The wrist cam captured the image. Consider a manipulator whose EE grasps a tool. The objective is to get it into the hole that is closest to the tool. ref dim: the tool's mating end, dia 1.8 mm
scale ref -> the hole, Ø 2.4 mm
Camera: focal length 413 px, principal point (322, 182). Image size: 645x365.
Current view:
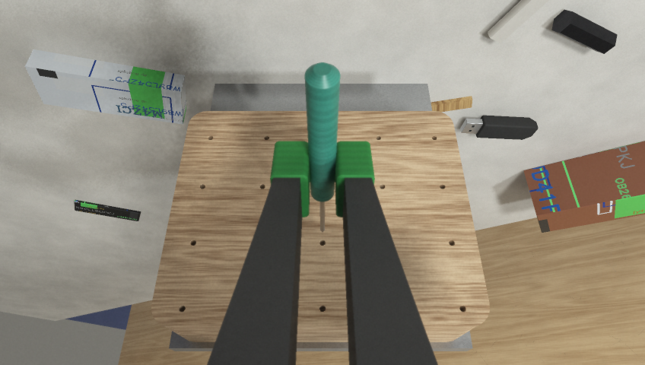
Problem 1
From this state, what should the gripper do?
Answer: It's lined up and straight, so slide it straight in.
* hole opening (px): (322, 242)
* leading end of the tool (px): (322, 232)
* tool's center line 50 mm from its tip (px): (322, 165)
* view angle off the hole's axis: 22 deg
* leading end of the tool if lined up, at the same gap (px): (322, 232)
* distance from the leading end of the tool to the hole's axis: 0 mm
